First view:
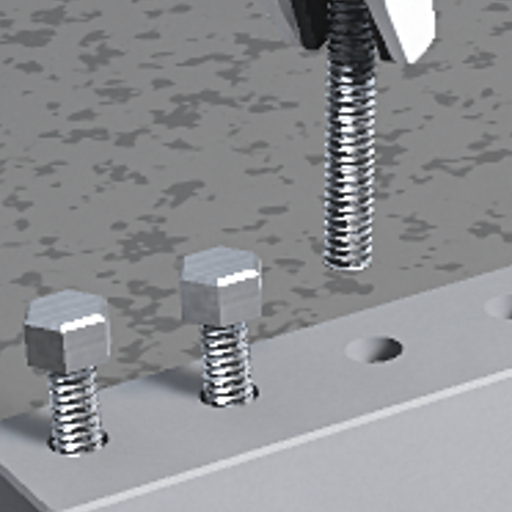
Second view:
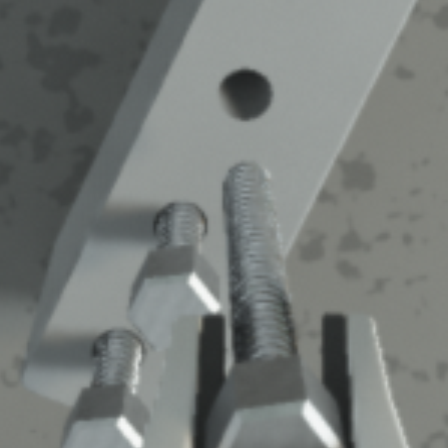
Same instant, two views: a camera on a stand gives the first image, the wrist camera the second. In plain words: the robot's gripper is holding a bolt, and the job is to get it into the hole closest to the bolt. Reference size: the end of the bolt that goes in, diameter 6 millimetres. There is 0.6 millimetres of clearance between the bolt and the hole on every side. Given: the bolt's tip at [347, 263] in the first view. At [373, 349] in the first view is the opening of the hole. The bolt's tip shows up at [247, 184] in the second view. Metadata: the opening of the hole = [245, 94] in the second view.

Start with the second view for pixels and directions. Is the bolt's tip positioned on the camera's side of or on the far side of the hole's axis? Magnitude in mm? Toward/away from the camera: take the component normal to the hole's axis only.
4.4 mm to the far side

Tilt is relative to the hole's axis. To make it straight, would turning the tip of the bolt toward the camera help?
Yes

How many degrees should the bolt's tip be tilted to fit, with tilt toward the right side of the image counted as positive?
3°

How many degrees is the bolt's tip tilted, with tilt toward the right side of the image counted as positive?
-3°

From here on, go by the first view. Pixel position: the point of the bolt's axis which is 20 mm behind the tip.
[350, 106]

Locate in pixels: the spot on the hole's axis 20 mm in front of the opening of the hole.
[364, 199]

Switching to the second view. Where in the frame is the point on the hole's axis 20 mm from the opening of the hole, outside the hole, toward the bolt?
[246, 181]

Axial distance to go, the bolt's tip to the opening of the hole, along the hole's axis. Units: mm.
13.3 mm

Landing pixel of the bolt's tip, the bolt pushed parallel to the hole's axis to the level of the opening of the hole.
[245, 126]

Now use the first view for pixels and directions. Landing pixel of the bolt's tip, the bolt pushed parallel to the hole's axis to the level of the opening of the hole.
[353, 363]

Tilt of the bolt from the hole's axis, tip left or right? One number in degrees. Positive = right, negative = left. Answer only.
-4
